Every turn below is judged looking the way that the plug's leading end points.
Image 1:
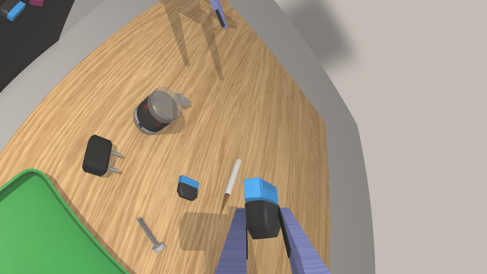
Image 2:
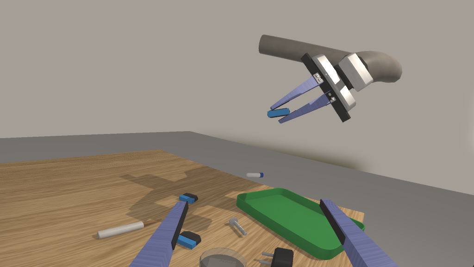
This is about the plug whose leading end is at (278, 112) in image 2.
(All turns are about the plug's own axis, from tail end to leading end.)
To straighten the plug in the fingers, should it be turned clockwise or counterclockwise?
Clockwise
